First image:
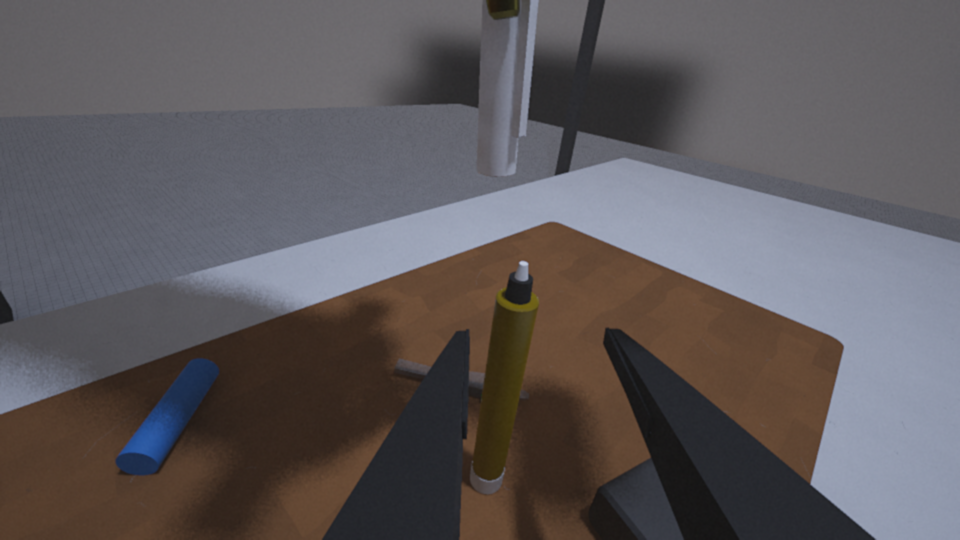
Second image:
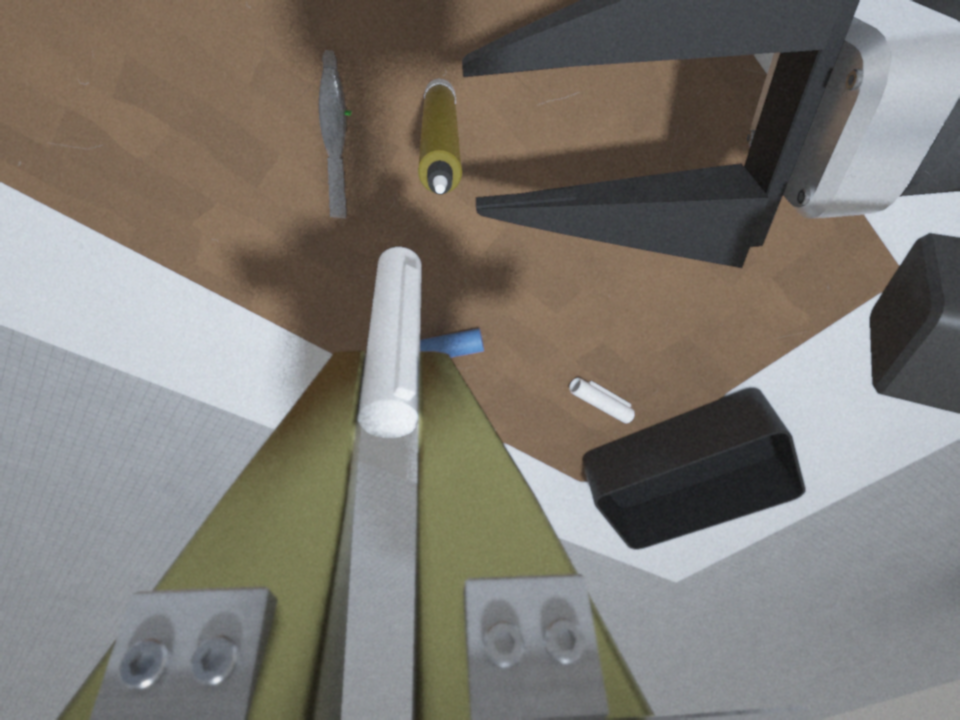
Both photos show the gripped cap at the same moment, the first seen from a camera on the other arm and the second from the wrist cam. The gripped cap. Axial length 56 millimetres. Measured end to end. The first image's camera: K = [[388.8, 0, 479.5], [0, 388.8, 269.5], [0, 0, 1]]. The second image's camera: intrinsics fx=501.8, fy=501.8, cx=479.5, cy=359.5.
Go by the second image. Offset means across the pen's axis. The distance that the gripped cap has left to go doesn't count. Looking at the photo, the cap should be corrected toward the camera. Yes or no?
Yes
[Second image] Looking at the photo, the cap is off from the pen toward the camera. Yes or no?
No
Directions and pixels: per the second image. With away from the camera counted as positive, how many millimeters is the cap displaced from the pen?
13.6 mm
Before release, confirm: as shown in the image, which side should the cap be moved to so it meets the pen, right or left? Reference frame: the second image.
Right
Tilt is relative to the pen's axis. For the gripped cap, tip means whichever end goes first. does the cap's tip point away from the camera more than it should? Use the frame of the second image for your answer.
no
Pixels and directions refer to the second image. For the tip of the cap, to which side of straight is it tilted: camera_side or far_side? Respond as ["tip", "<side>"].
["tip", "camera_side"]
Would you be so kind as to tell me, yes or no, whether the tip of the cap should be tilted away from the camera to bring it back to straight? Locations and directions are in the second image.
Yes
